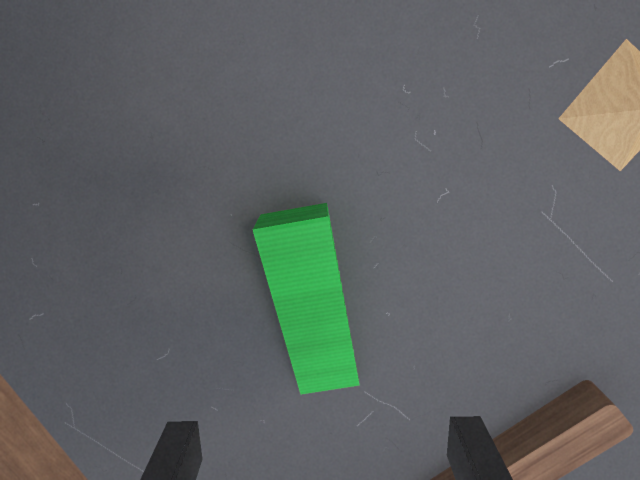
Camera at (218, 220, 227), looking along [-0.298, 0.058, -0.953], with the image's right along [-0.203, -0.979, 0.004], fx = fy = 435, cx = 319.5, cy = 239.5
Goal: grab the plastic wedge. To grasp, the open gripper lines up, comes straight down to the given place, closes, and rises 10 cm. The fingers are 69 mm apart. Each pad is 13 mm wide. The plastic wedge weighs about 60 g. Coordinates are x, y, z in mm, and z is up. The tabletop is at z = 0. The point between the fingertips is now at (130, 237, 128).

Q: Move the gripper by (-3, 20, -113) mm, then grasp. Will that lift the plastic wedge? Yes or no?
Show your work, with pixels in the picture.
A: Open fingertips: (220, 292) and (350, 289)
Their height above the table: 15 mm
Way in: clear.
The fingers overlap it by 7 mm from their tips.
Width at the pads: 36 mm
Once gripped, the pads press on it about 5° from head-on.
Weight: about 60 g
Center of mass: (307, 286), 1 mm horizontally from the middle of where it's gripped
The pads can hold that.
Answer: Yes
